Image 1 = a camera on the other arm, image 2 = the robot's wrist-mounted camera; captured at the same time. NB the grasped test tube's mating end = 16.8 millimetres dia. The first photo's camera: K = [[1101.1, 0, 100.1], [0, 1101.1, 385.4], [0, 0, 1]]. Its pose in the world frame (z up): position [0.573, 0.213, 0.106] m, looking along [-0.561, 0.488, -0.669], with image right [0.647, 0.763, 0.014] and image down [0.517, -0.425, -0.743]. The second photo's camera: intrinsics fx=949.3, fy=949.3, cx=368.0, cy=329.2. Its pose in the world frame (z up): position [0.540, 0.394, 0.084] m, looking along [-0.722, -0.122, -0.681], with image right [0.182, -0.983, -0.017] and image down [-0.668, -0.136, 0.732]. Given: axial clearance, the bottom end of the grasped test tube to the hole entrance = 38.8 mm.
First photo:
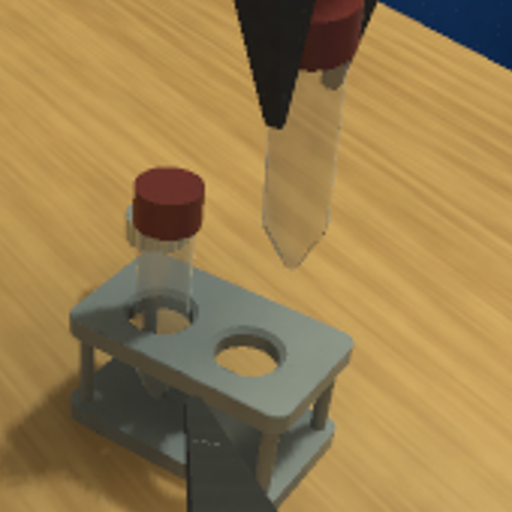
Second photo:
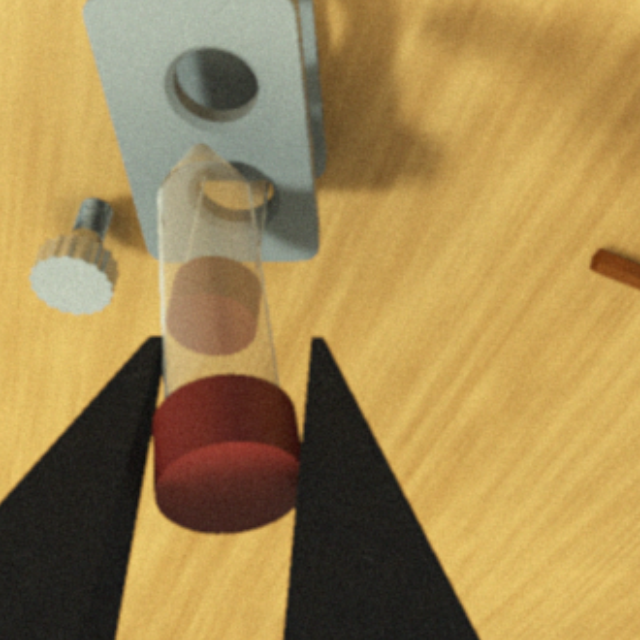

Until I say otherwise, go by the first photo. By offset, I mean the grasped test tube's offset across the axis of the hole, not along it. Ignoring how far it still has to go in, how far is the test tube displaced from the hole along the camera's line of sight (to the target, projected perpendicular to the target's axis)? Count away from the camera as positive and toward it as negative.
-8.5 mm
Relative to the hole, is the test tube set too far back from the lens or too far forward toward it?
Too far forward toward the lens, 8.5 mm.
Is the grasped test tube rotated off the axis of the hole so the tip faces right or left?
Right
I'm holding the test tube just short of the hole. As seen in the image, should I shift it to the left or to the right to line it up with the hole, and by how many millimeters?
To the left, 8.6 mm
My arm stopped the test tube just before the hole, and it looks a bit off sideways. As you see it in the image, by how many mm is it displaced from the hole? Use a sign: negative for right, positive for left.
-8.6 mm
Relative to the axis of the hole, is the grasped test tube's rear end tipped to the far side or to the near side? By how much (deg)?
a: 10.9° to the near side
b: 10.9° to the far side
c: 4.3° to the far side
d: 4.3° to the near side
a
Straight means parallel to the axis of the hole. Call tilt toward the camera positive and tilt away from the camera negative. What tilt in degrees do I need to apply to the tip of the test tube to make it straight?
+10.9°
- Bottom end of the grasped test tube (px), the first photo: (291, 263)
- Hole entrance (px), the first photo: (247, 350)
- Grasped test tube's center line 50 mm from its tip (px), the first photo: (305, 111)
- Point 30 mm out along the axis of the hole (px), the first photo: (258, 267)
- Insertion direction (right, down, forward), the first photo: [-0.01, 0.74, 0.67]
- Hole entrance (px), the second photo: (215, 91)
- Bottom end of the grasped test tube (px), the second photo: (200, 152)
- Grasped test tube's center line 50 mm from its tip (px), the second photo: (217, 333)
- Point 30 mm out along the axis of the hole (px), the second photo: (196, 172)
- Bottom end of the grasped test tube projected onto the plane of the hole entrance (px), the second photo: (225, 45)
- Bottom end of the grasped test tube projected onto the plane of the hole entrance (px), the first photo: (274, 373)
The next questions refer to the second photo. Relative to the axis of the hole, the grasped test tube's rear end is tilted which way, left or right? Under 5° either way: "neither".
Right
